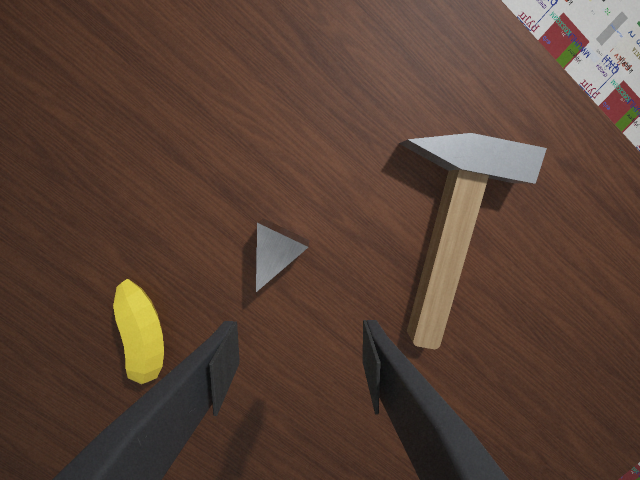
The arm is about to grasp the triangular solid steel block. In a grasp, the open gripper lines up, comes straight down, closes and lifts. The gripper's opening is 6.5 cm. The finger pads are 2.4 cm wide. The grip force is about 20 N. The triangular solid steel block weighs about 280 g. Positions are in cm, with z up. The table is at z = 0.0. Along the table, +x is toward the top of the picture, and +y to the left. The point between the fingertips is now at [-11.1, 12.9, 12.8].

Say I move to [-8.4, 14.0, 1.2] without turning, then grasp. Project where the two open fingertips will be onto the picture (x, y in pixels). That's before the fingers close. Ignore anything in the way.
[257, 245] and [331, 245]

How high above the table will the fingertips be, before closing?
1.2 cm

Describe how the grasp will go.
It's held firmly, and lifts cleanly.

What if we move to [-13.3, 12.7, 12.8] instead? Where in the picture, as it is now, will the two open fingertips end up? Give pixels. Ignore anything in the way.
[243, 380] and [364, 379]

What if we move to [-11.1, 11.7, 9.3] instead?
[270, 313] and [372, 313]

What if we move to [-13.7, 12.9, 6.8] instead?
[261, 332] and [350, 332]

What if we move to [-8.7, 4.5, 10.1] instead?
[389, 281] and [497, 280]

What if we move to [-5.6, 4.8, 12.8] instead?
[396, 239] and [528, 238]

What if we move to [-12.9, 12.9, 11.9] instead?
[244, 363] and [359, 362]

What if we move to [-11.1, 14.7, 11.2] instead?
[214, 327] and [327, 326]

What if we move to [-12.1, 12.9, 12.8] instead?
[239, 359] and [362, 358]
